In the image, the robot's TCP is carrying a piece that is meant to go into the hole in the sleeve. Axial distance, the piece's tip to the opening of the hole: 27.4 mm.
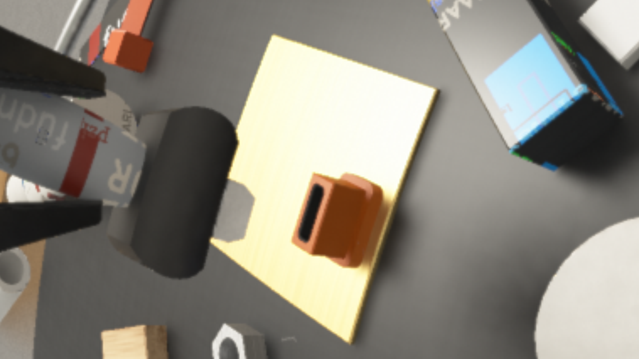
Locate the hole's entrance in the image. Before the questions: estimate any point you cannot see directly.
[310, 213]
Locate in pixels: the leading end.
[248, 218]
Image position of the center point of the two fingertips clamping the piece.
[95, 148]
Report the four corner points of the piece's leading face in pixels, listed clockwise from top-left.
[252, 197], [256, 197], [244, 239], [240, 238]
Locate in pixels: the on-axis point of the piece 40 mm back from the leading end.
[60, 145]
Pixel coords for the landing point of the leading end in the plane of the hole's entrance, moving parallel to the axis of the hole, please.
[344, 233]
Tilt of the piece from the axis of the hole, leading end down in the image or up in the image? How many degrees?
down, 8.2°
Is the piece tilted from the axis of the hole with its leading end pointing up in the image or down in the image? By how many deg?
down, 8.2°
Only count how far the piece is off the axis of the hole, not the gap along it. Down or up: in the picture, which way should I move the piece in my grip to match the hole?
up
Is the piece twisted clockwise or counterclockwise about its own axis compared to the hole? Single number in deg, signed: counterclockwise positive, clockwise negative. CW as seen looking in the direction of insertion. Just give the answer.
12.6
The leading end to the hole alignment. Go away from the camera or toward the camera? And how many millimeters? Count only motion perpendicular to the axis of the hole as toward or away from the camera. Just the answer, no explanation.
away, 12.4 mm
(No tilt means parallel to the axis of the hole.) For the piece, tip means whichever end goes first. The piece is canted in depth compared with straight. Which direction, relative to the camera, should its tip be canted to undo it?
Away from the camera
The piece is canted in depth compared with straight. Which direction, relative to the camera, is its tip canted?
Toward the camera
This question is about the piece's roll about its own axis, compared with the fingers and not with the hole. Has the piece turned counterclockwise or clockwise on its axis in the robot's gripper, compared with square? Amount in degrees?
clockwise, 4.0°
